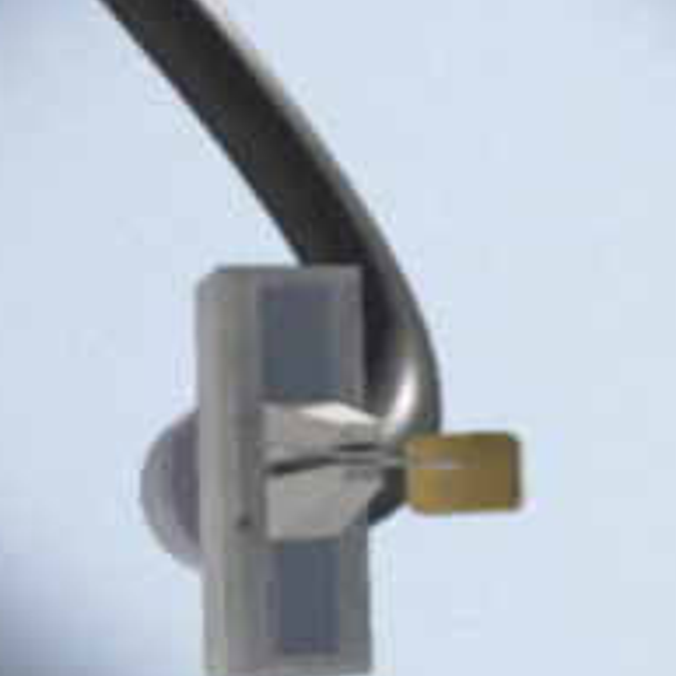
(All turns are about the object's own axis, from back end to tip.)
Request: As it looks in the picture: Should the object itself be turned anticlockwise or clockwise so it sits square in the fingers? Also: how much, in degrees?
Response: 10° anticlockwise
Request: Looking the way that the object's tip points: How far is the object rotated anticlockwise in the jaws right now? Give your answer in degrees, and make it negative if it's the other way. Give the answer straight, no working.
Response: +10
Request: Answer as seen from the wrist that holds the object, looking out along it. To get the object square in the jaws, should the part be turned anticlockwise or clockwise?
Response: clockwise
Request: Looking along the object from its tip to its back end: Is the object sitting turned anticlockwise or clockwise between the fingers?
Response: clockwise
